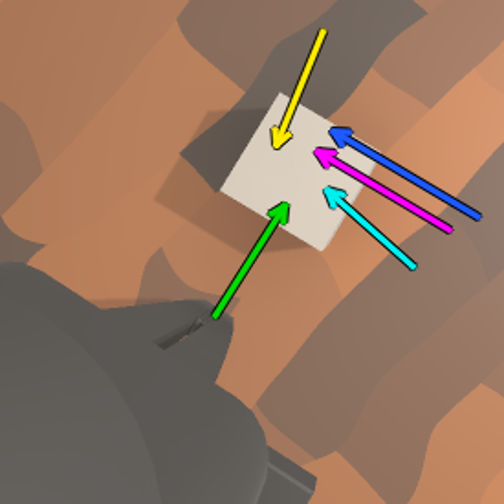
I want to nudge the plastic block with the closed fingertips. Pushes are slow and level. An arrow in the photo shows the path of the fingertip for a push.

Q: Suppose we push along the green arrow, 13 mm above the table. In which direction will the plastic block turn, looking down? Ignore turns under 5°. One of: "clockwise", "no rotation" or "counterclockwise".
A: no rotation
